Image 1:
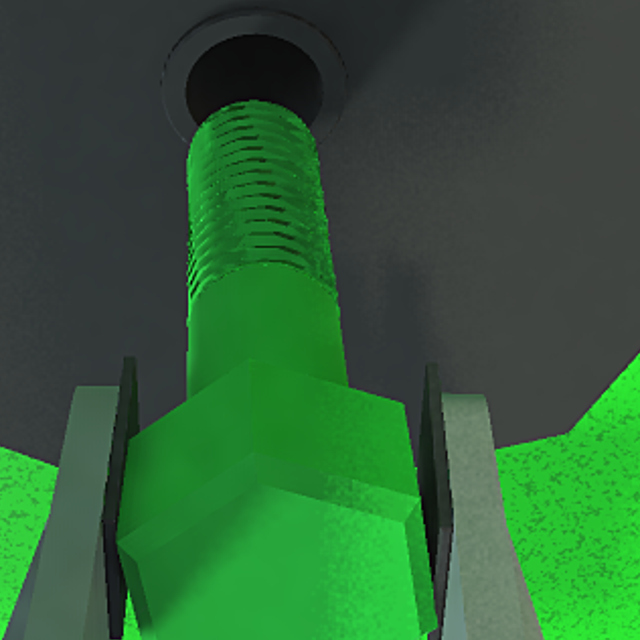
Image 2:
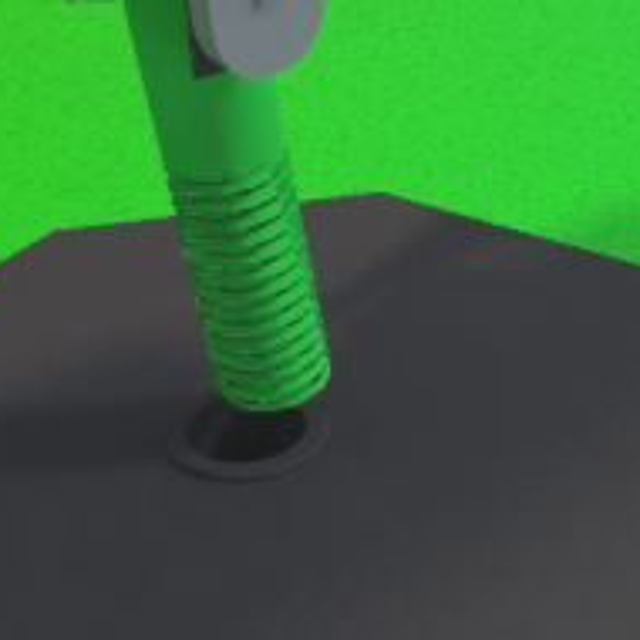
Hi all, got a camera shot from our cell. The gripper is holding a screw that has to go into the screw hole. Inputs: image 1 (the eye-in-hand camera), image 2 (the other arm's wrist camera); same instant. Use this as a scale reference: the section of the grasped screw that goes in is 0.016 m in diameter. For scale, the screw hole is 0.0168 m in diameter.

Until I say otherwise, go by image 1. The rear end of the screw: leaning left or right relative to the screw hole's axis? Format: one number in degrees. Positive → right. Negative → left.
+1
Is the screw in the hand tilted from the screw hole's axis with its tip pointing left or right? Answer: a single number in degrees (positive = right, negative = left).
-1
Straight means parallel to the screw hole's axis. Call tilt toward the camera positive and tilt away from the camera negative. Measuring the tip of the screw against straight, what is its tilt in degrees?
-6°
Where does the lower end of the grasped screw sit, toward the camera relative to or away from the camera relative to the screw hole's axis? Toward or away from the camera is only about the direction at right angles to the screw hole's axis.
away
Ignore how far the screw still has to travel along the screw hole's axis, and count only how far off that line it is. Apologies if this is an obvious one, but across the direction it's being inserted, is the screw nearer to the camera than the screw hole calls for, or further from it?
further
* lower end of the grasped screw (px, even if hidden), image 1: [252, 155]
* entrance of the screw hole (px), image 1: [254, 93]
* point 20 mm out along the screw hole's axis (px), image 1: [257, 191]
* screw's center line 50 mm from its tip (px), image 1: [269, 416]
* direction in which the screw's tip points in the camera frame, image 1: [-0.04, -0.49, 0.87]
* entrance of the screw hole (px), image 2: [245, 426]
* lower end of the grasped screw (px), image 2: [274, 379]
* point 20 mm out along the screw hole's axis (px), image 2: [230, 300]
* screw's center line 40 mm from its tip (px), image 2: [216, 112]
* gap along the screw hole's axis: 5.6 mm
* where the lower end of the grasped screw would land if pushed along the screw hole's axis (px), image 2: [278, 413]
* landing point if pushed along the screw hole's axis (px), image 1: [252, 129]
